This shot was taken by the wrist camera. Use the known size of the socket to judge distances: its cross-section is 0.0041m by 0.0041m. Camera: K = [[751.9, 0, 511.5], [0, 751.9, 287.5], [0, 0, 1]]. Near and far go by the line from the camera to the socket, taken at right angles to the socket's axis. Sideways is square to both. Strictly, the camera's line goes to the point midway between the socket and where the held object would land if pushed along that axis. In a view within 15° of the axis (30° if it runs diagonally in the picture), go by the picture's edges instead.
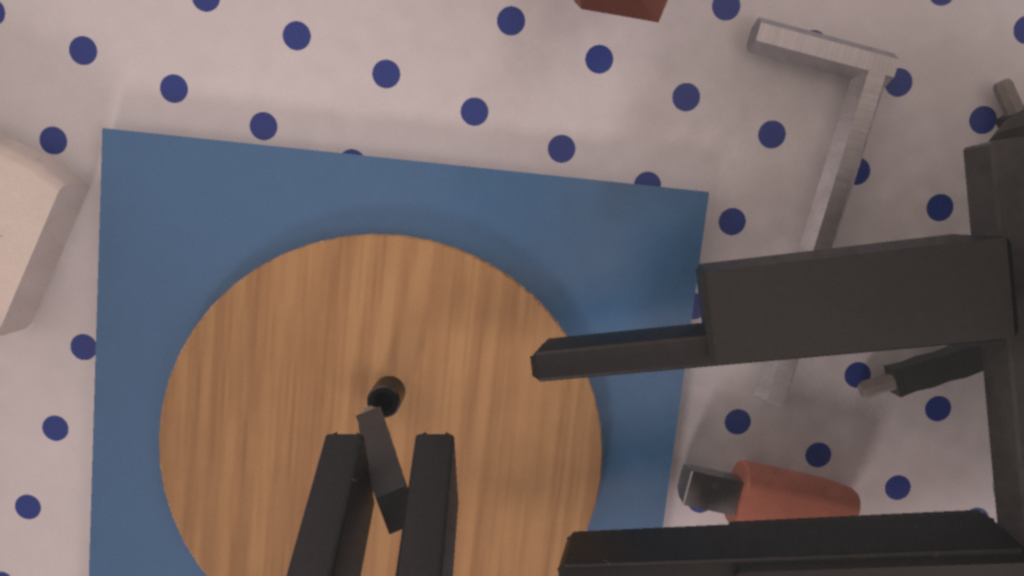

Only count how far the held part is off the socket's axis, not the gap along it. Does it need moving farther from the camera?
Yes.
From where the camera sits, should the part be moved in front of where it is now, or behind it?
behind
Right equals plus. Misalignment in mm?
-1.1 mm
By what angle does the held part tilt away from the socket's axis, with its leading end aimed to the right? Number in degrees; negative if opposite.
-15
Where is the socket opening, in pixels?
(383, 402)
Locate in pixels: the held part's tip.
(370, 413)
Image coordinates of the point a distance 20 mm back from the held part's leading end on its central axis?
(381, 453)
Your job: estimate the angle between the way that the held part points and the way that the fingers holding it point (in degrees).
28
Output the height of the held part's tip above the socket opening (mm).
11.6
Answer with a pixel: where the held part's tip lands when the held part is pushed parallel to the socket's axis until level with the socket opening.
(380, 396)
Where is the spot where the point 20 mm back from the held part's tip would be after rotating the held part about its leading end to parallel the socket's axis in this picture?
(347, 450)
